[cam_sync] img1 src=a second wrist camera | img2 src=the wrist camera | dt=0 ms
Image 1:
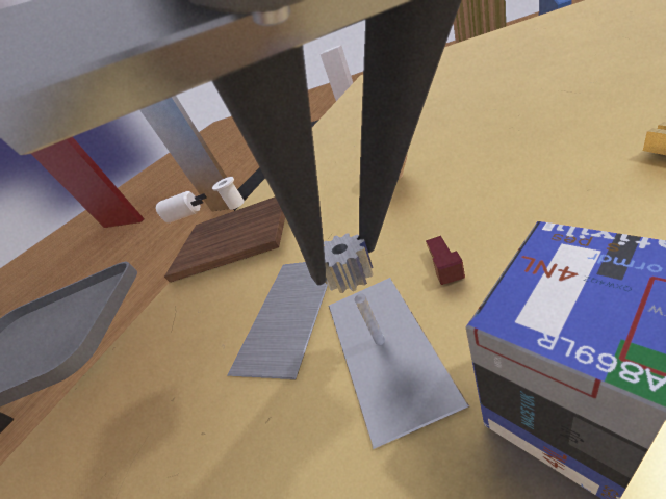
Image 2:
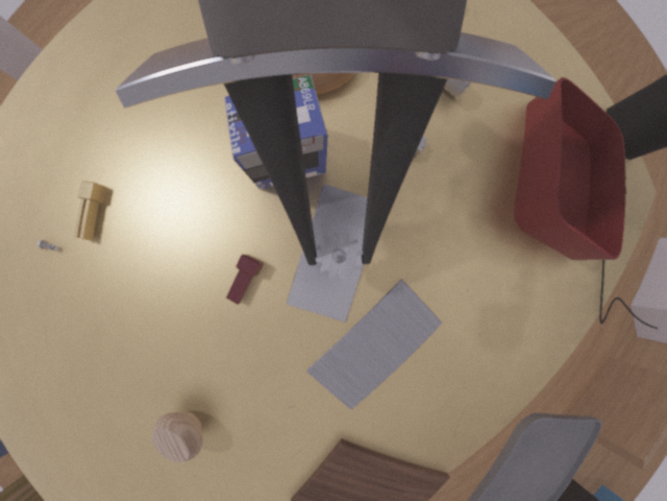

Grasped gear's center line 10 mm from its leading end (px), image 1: [342, 256]
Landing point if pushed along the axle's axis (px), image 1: [360, 298]
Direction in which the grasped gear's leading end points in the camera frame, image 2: [0.02, 0.03, 1.00]
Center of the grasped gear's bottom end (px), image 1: [349, 275]
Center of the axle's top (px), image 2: [337, 256]
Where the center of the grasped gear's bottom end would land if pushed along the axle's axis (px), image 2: [337, 256]
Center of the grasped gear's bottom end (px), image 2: [339, 256]
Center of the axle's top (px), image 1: [360, 298]
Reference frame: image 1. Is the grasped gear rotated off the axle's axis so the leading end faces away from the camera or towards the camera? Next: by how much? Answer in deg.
1 degree towards
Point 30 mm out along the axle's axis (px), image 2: [341, 255]
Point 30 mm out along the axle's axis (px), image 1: [336, 248]
